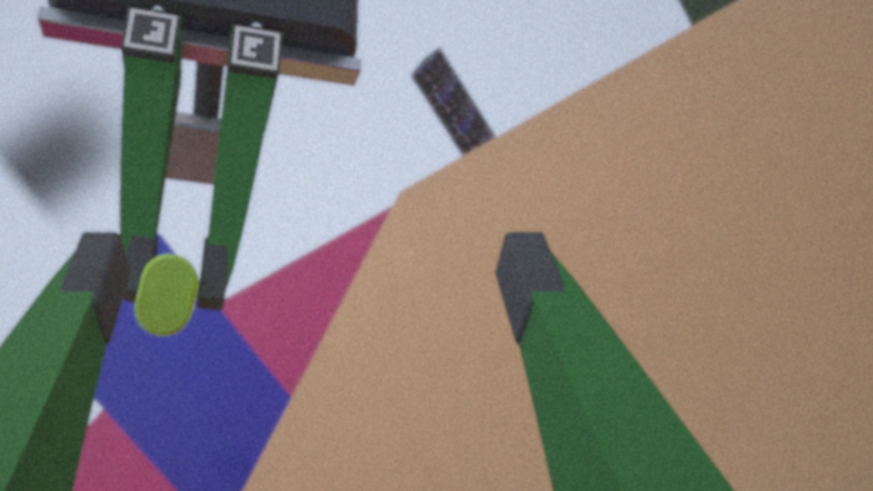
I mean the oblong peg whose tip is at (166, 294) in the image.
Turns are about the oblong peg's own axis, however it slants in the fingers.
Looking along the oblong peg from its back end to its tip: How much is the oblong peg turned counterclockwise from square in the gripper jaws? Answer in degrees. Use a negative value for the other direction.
7
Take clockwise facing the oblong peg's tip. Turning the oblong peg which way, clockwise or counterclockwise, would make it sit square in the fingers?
counterclockwise
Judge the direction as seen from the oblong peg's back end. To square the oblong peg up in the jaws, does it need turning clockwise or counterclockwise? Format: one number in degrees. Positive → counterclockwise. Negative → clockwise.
-7
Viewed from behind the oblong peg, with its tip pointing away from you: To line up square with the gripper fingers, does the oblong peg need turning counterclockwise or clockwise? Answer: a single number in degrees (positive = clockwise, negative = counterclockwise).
7
